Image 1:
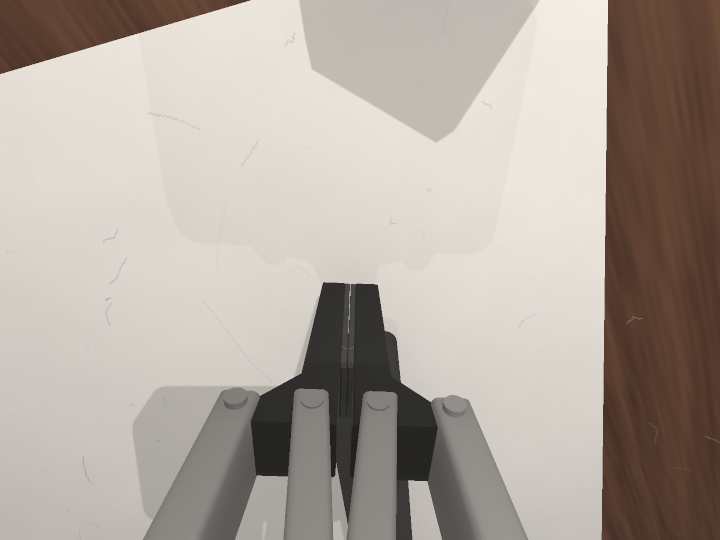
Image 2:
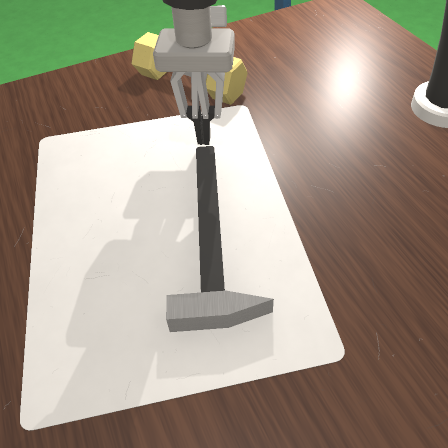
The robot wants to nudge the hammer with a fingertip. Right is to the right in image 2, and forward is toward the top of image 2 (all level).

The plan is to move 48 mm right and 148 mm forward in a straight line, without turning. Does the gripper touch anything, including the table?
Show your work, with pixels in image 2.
Path of the gripper's tip: [204, 140] to [237, 77]
Height above the table: 13 mm to 13 mm
After 79 mm, a finger hits the dumbbell at [224, 94].
Answer: Yes
